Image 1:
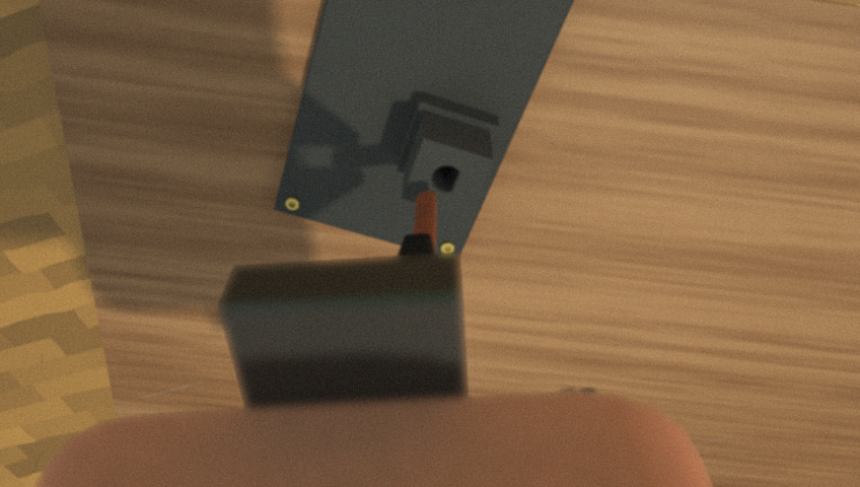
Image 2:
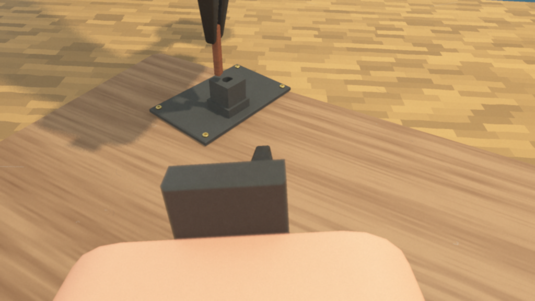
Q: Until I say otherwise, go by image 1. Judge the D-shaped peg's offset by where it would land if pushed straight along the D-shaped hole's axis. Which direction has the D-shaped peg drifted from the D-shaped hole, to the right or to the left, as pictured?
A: It has drifted to the left.

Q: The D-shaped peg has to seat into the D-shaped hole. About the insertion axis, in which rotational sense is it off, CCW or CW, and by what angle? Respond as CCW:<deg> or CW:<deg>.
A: CCW:22.4

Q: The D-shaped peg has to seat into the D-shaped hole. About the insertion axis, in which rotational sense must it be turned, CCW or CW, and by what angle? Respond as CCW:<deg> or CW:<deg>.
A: CW:22.4

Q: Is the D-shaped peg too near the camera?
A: No

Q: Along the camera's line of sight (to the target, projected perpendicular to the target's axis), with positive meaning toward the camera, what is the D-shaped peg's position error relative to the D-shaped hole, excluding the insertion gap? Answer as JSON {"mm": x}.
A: {"mm": -4}
